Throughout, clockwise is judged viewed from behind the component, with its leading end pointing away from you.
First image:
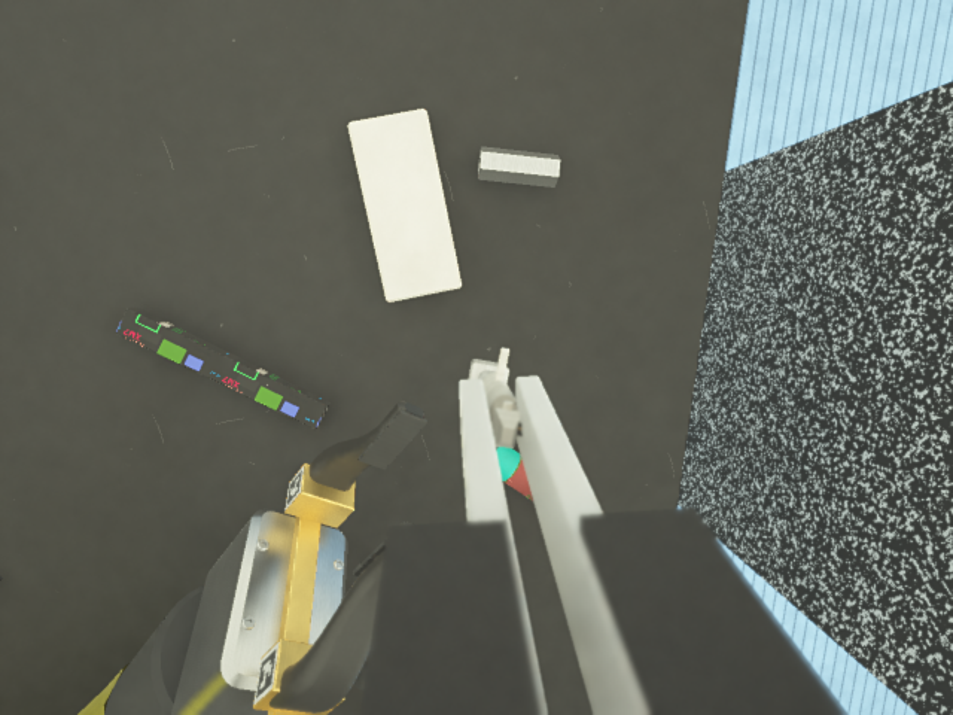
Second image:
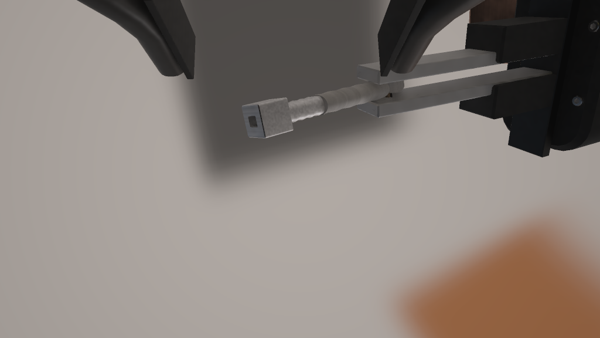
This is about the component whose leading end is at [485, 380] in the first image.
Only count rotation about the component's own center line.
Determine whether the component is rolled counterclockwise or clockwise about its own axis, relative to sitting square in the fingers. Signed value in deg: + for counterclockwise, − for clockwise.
-13
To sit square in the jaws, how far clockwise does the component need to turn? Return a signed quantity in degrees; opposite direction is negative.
-13
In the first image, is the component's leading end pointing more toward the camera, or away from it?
away
